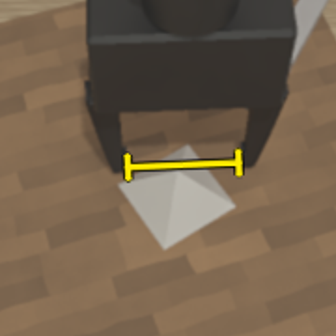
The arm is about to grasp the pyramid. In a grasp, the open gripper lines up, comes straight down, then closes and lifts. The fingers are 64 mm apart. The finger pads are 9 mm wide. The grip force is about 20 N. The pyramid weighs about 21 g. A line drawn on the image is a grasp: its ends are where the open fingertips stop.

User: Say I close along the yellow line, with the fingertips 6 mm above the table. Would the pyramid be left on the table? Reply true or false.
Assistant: true
